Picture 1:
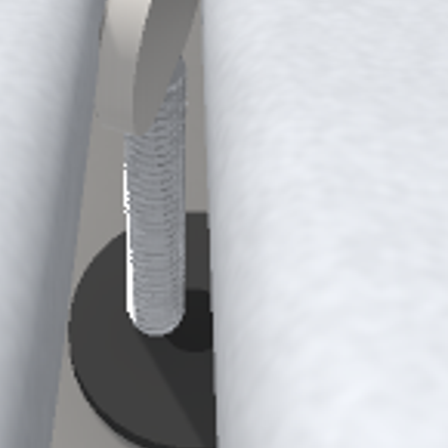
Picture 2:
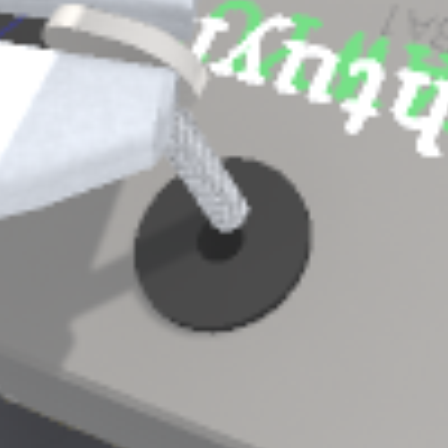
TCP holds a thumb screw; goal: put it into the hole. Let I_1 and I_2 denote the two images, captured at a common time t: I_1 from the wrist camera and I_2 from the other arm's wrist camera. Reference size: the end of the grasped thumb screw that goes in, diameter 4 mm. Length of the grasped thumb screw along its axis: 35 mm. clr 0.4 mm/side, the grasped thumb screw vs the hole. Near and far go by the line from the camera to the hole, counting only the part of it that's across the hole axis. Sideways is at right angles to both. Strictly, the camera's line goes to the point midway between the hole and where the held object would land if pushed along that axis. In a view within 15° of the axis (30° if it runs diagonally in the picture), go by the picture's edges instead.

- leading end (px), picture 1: (156, 310)
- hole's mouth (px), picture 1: (194, 319)
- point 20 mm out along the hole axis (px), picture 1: (196, 128)
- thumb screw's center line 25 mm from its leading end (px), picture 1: (154, 67)
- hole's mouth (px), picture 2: (220, 239)
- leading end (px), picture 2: (229, 213)
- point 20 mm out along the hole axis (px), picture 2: (156, 140)
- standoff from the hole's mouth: 0.2 mm
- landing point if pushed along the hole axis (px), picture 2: (230, 214)
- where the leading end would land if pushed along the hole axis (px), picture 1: (156, 312)

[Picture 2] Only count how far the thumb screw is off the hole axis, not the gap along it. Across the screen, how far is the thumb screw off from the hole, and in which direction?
2.1 mm to the right

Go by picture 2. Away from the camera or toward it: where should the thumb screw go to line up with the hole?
Toward it

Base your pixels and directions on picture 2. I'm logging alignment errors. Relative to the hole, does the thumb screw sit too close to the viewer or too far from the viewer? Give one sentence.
It sits too far from the viewer.
